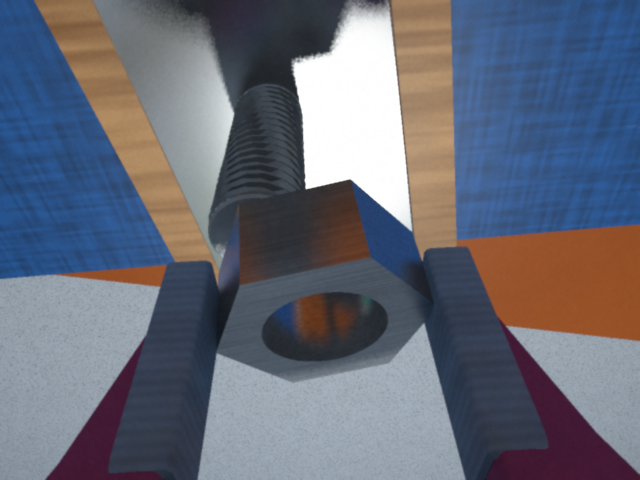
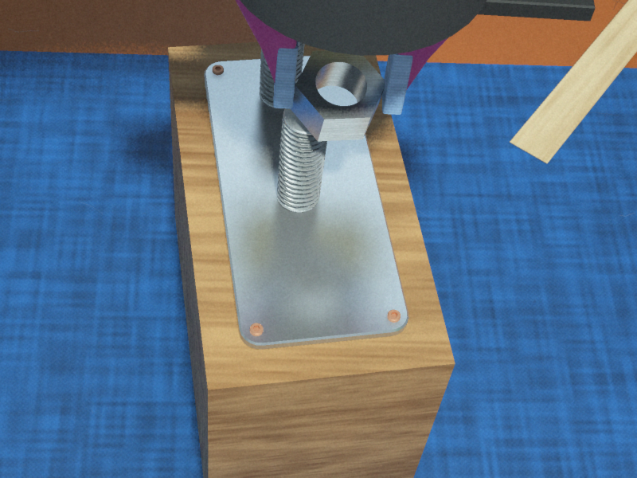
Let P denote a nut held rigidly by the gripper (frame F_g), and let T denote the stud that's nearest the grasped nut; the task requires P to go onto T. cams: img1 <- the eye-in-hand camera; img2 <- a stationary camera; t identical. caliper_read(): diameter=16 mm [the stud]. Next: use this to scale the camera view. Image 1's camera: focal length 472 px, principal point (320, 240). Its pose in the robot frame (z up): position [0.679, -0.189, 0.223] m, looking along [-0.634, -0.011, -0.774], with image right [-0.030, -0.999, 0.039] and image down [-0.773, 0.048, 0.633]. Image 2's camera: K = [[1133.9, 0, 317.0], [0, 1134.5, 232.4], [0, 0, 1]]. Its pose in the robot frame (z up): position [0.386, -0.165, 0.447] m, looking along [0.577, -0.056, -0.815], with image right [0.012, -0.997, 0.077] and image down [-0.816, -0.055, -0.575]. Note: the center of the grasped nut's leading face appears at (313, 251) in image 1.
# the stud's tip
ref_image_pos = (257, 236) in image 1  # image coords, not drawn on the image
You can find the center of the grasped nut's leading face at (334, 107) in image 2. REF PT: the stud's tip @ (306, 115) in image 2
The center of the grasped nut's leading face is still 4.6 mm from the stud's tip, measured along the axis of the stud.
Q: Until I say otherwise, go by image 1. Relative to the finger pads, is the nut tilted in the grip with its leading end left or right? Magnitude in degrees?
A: 4.4 degrees left
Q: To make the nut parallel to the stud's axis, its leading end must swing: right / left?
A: right
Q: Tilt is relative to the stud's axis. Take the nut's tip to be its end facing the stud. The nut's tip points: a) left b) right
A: a
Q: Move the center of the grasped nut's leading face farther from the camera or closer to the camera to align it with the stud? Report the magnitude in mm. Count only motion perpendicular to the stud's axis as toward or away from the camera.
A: 1.0 mm farther
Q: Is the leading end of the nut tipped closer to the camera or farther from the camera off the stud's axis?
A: closer
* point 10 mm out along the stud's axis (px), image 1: (252, 280)
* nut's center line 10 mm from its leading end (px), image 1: (322, 307)
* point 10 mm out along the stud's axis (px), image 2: (308, 94)
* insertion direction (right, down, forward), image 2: [-0.08, 0.57, 0.81]
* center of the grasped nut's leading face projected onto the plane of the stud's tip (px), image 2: (333, 116)
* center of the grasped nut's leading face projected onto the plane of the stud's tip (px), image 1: (312, 232)
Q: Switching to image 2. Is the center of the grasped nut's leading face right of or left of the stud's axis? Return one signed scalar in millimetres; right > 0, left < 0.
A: 8.7
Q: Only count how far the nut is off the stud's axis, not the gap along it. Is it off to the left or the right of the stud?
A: right
